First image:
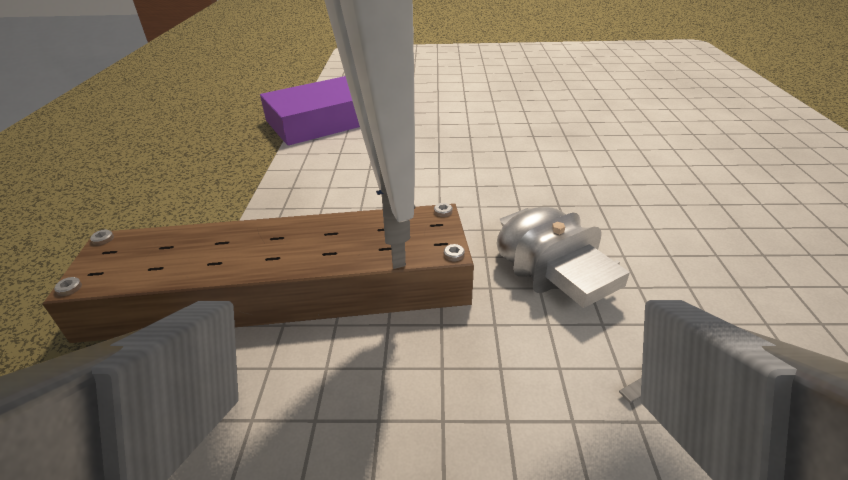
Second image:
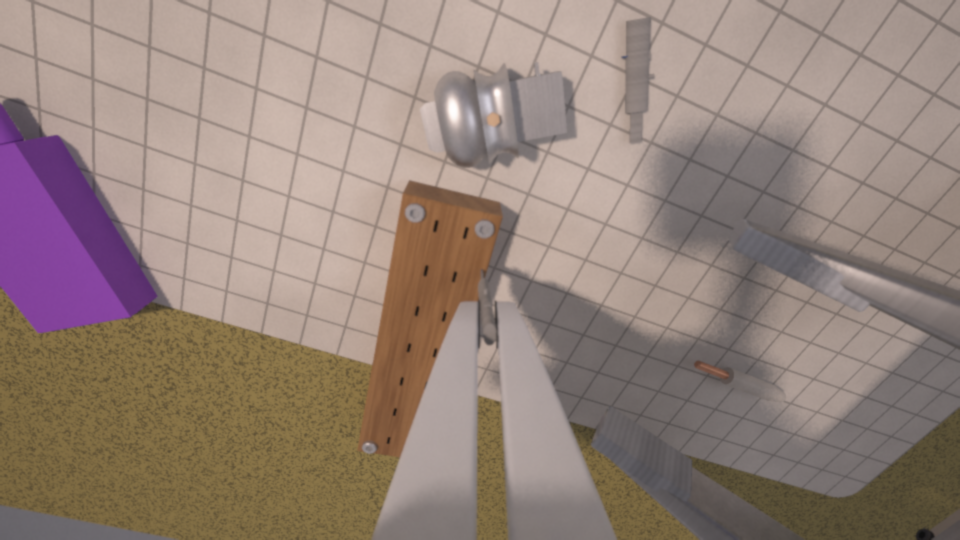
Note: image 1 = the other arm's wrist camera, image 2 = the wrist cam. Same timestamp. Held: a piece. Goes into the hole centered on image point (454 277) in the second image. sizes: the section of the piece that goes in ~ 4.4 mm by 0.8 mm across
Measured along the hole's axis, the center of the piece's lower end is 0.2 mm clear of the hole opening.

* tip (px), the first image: (399, 266)
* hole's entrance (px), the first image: (385, 249)
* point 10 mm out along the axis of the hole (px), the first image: (383, 224)
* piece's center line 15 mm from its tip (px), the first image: (397, 229)
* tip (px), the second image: (481, 273)
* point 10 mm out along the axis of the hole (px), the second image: (453, 289)
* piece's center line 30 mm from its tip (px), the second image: (487, 317)
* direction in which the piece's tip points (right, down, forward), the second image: [-0.06, -0.45, 0.89]
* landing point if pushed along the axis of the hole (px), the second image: (481, 273)
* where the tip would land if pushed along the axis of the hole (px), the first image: (399, 267)
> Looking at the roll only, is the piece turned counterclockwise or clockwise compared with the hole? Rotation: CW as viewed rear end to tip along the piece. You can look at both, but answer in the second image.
counterclockwise
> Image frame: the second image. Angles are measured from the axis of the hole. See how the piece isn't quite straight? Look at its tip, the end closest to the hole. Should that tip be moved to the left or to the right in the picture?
Right
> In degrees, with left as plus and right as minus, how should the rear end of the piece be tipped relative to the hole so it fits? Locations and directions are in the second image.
+2°
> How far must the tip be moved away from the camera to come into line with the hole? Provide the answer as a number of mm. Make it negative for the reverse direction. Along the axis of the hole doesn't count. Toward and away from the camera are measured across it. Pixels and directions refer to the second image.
1.5
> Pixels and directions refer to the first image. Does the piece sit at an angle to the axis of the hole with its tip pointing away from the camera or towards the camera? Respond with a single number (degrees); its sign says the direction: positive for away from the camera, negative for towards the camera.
2
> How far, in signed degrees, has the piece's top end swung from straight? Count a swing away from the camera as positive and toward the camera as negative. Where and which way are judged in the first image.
-2°
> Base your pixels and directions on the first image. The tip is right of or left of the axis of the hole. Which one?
right
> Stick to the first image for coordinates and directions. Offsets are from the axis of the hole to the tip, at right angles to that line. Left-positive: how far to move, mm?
3.9 mm
